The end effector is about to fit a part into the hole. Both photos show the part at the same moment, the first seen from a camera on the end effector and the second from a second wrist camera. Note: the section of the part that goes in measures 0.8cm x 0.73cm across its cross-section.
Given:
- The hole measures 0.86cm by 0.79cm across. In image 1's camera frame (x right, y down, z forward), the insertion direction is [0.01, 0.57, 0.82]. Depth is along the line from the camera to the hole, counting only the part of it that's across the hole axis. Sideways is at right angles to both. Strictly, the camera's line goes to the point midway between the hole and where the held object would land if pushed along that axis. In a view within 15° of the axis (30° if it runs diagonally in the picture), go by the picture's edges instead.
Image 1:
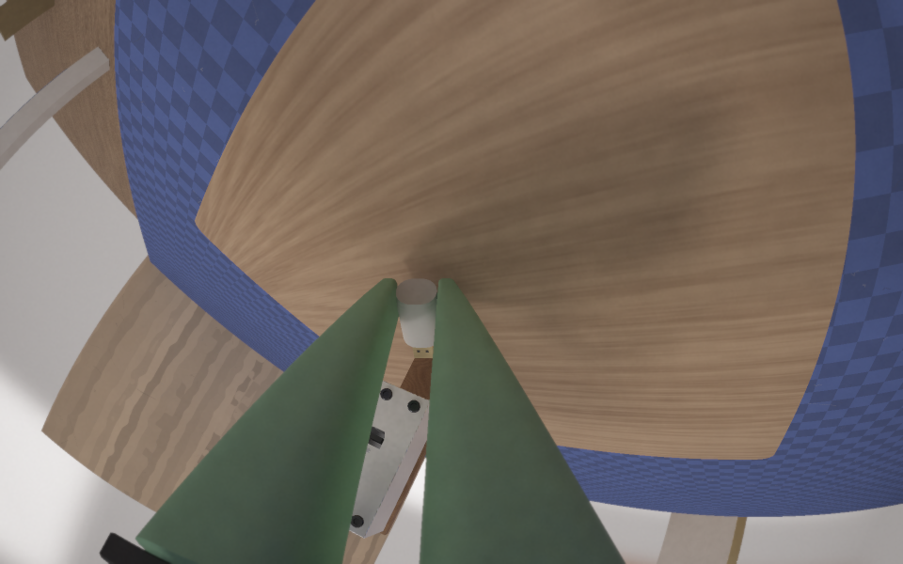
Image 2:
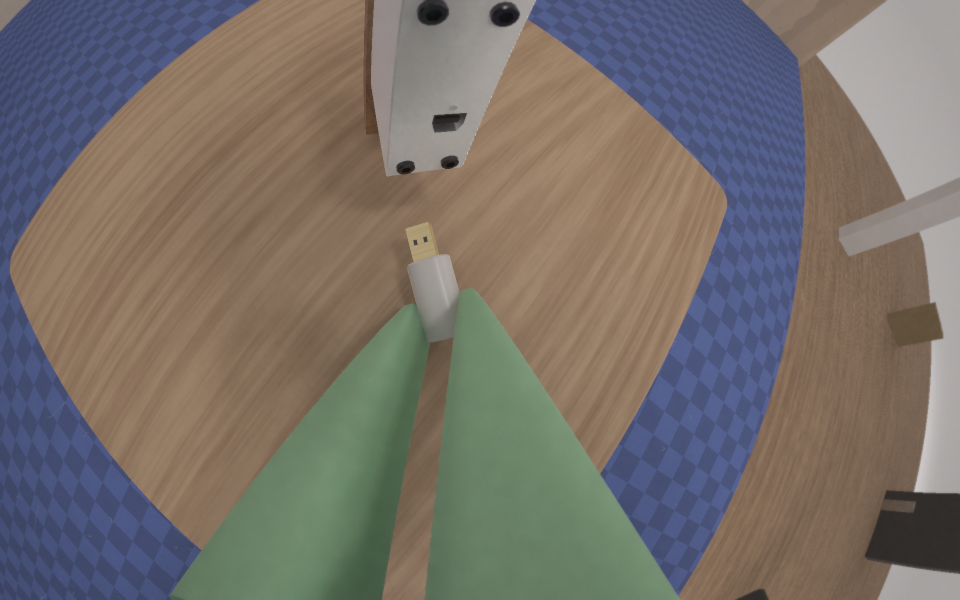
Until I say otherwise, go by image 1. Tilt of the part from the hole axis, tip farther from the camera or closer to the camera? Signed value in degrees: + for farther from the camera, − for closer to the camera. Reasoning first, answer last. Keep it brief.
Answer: Tip at (424, 351)
30 mm back along its center line: (418, 307)
If it were straight, that would be at (417, 317)
The difference has a component of 9.5 px farther from the camera
At about 2.45 px/mm, that's 9.5 / 2.45 = 3.9 mm
Its rear end leans asin(3.9 / 30) = 7° that way, so its tip points closer to the camera
Answer: -7

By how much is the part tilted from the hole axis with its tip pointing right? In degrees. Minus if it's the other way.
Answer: -4

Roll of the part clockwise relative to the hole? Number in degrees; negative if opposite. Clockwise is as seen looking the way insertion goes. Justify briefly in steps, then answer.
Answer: Across its tip, its midline runs from (414, 351) to (433, 351)
Matched to the hole, that would run from (415, 348) to (432, 354)
So it's rolled about 23° counterclockwise
Answer: -23

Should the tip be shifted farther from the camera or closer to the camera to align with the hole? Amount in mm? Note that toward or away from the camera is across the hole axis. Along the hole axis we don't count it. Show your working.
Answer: Image 1: tip at (424, 351), hole at (374, 436)
Image 2: tip at (419, 226), hole at (448, 123)
Let g be the gap along the axis, d the offset away from image 1's camera, and s the offset to the right in image 1
s ≈ 35.7 mm
In image 1 it looks 7.3 mm out along the axis: 0.27 g + 0.87 d - 0.4 s = 7.3
In image 2 it looks 30.7 mm out along the axis: 0.82 g + 0.48 d + 0.31 s = 30.7
Solving: g = 11.5 mm, d = 21.2 mm
Answer: Closer, 21.2 mm
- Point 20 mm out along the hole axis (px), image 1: (363, 427)
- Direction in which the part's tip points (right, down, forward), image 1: [0.01, 0.68, 0.73]
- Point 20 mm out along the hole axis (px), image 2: (466, 190)
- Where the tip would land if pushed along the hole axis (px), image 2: (412, 196)
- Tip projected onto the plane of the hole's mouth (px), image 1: (426, 361)

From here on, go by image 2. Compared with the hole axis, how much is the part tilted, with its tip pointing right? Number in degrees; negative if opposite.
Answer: -1

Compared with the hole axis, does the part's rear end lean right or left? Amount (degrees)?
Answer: Right, 1°
